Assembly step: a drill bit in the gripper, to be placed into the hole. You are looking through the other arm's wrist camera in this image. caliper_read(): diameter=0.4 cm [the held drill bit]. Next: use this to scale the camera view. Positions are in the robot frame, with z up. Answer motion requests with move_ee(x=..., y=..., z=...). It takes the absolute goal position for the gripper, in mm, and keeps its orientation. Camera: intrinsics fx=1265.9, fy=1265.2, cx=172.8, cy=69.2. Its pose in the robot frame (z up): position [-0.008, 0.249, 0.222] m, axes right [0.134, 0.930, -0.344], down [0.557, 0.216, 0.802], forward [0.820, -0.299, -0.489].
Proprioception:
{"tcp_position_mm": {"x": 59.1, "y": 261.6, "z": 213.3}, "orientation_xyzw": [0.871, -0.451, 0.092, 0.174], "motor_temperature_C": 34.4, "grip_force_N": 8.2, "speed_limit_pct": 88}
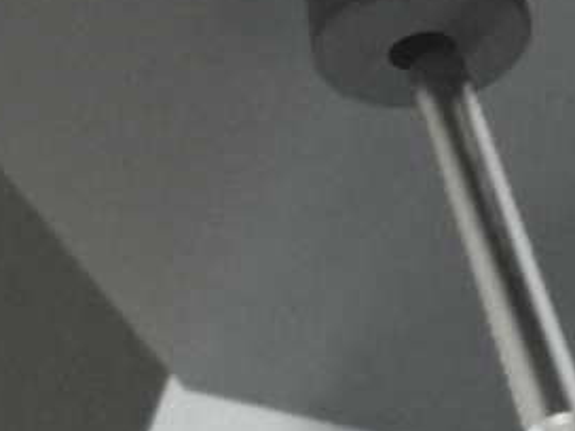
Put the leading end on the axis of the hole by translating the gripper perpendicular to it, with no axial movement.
move_ee(x=57.8, y=260.9, z=213.6)
